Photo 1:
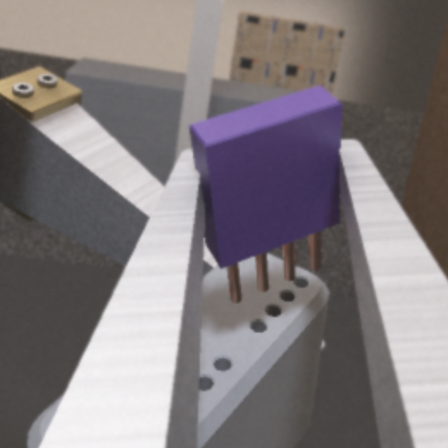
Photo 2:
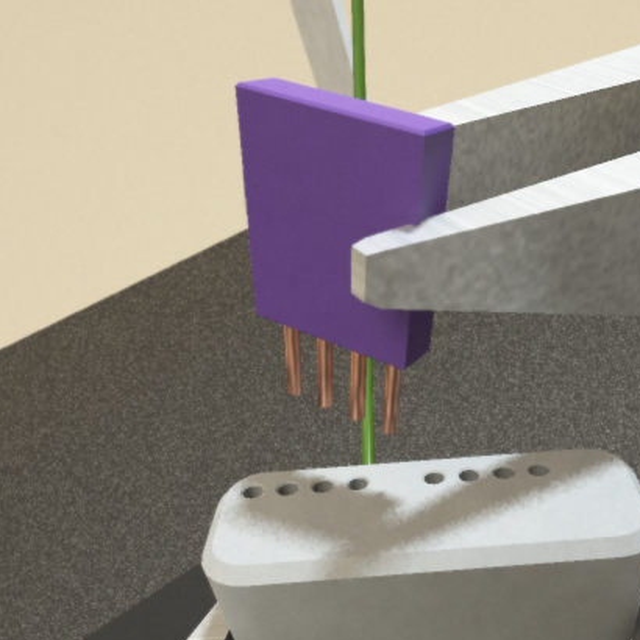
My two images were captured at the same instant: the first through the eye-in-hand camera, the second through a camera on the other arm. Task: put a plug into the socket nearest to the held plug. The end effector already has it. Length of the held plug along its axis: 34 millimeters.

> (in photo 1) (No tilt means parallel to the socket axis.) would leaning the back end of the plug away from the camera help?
yes
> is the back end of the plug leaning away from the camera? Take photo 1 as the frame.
no
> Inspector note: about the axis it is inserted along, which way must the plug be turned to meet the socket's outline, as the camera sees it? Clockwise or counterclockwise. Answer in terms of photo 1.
counterclockwise
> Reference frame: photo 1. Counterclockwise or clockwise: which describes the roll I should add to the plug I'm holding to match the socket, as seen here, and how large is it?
Counterclockwise, 31°.
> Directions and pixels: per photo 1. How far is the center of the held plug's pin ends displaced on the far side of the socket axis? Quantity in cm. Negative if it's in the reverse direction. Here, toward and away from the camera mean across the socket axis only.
-0.71
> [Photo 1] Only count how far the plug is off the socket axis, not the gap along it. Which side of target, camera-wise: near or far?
Near.
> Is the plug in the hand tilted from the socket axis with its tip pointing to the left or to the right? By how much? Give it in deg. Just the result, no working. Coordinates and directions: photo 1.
6° right
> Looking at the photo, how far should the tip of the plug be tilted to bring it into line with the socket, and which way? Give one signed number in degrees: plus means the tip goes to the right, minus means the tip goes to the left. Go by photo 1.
-6°
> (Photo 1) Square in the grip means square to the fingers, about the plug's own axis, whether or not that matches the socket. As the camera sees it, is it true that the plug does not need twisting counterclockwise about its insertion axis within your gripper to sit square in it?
Yes
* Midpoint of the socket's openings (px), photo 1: (280, 302)
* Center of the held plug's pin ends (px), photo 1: (276, 282)
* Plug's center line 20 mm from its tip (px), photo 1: (271, 191)
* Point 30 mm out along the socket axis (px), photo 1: (295, 164)
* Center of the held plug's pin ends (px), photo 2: (341, 410)
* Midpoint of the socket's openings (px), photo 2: (305, 486)
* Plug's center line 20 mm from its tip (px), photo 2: (342, 256)
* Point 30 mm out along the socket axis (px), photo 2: (252, 269)
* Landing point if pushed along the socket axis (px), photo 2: (352, 473)
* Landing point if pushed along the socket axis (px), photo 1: (272, 328)
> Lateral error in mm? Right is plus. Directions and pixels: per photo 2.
7.1 mm
